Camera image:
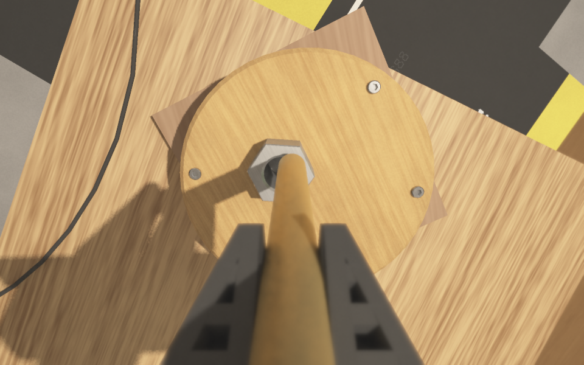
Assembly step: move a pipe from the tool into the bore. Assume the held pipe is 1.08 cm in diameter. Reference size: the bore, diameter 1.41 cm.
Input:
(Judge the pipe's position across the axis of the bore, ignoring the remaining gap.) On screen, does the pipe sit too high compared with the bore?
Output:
Yes

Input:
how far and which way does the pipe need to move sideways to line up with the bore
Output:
5 mm left

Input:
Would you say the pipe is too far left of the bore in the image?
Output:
No
